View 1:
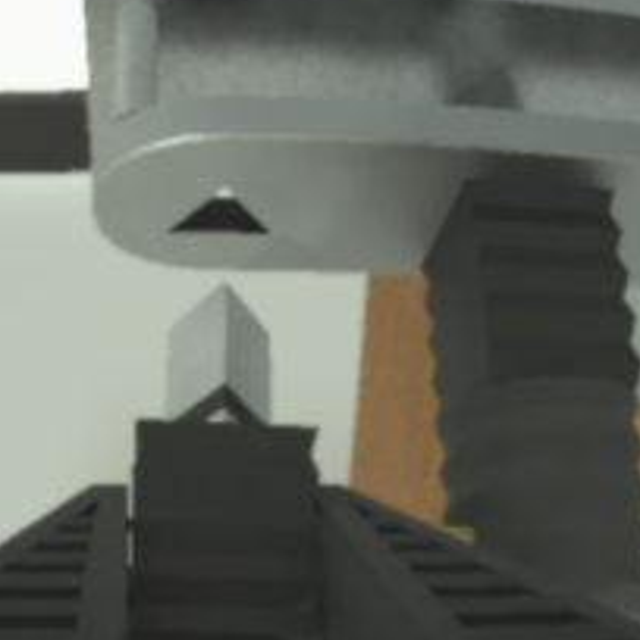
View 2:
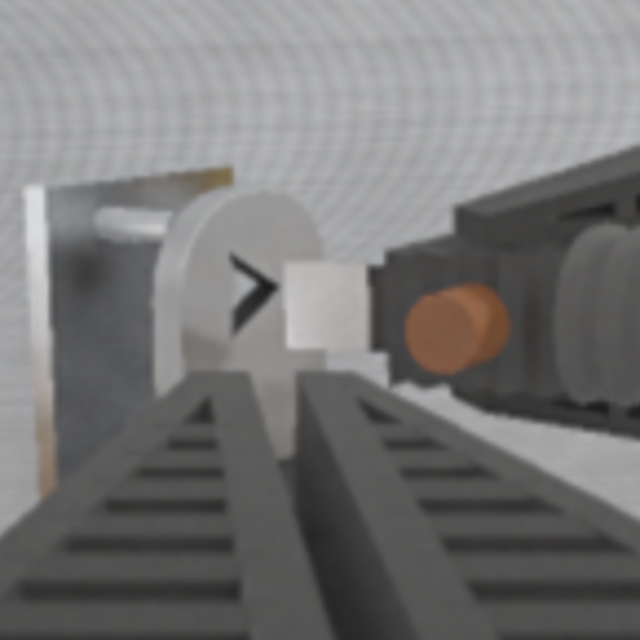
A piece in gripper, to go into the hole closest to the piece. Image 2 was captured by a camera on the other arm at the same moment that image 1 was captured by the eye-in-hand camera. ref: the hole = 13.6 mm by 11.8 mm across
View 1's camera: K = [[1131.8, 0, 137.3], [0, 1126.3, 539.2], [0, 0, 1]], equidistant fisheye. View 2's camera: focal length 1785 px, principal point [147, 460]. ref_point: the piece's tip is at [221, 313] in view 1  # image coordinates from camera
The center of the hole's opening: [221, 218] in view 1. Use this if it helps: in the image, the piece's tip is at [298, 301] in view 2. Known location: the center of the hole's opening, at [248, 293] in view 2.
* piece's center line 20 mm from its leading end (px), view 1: [219, 459]
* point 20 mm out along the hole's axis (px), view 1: [225, 366]
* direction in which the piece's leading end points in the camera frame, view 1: [0.04, -0.93, 0.38]
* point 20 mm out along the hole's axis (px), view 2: [347, 306]
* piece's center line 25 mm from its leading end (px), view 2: [448, 307]
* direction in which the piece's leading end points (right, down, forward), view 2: [-0.80, -0.08, 0.59]
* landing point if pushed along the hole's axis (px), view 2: [239, 293]
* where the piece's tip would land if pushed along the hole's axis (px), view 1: [218, 226]
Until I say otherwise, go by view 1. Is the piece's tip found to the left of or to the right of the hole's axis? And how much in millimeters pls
0.3 mm left
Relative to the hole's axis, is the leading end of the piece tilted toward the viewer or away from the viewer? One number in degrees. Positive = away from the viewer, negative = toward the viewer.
10
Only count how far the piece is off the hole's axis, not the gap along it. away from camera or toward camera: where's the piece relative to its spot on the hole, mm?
away from camera, 2.1 mm
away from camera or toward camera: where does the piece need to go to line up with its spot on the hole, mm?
toward camera, 2.1 mm
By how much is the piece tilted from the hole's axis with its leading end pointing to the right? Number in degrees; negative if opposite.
2
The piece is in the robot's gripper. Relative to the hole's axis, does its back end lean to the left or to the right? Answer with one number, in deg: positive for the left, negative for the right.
2
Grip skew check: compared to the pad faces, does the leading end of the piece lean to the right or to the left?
right
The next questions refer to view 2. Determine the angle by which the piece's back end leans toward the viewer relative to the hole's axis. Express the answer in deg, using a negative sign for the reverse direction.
-9
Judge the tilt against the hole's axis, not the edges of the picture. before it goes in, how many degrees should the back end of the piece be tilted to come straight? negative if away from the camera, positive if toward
+9°
